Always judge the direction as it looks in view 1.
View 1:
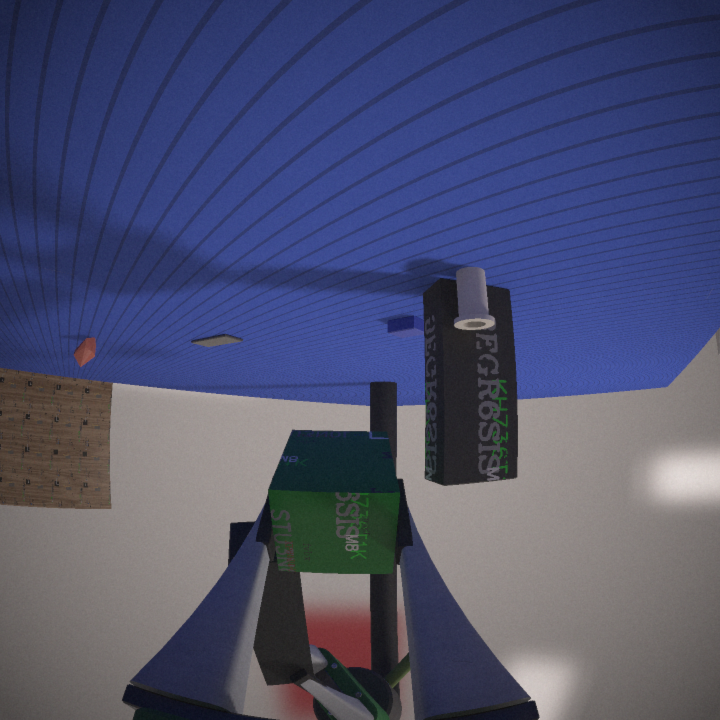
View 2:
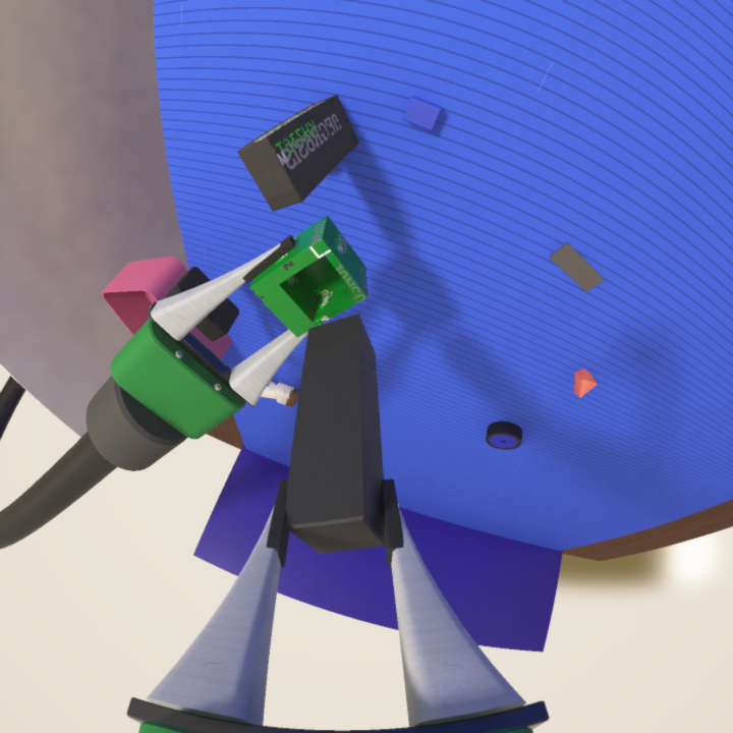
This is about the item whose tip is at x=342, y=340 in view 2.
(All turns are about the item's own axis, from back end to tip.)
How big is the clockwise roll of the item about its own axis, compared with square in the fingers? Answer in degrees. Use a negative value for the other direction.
+20
